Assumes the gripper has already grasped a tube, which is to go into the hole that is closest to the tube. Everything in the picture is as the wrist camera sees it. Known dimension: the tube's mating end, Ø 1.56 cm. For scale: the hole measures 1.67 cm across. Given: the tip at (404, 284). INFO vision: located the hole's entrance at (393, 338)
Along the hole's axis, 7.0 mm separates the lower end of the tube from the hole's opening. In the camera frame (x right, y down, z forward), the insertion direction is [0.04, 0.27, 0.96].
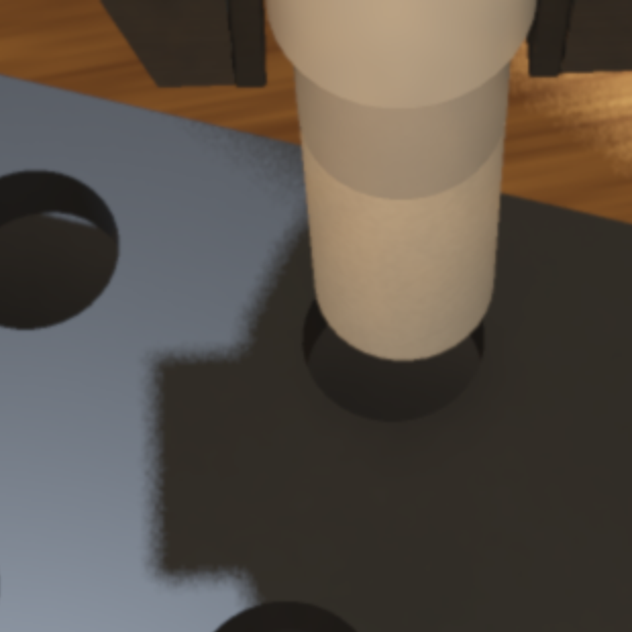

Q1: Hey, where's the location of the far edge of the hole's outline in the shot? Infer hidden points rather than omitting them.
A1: (392, 256)
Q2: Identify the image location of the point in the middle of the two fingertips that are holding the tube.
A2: (396, 49)
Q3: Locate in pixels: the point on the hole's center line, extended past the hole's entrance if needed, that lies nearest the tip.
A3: (392, 300)
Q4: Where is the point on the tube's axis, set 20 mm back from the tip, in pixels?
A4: (402, 158)
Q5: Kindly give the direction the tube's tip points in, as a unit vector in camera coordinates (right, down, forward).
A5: [0.04, 0.27, 0.96]
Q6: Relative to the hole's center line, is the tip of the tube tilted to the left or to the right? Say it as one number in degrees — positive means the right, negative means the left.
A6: 0
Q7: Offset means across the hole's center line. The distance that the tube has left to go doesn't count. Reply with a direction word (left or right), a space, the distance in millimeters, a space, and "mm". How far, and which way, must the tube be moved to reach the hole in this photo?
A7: left 1.0 mm
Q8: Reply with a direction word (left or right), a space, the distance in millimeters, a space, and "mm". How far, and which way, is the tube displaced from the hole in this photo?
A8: right 1.0 mm
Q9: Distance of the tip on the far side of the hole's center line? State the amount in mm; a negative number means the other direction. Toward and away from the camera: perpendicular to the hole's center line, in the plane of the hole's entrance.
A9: 1.5
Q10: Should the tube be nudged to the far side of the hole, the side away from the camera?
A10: No
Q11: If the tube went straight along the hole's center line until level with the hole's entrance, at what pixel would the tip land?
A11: (404, 322)
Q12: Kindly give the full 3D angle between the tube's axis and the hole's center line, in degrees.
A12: 0
